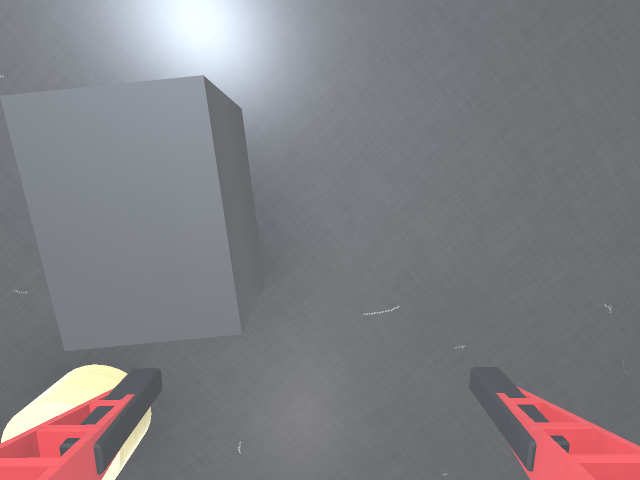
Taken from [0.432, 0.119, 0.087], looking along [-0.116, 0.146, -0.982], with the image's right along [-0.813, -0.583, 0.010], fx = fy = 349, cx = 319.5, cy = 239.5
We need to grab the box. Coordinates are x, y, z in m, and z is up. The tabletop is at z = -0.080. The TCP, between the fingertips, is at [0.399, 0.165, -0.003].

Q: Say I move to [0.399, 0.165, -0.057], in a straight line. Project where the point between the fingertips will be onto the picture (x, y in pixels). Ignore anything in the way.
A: [316, 306]

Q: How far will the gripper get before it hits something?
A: About 0.023 m

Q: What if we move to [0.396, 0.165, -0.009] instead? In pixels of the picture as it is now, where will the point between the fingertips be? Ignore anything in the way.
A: [325, 373]

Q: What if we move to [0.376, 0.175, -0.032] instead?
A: [351, 385]

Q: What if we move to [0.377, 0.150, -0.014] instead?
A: [400, 359]
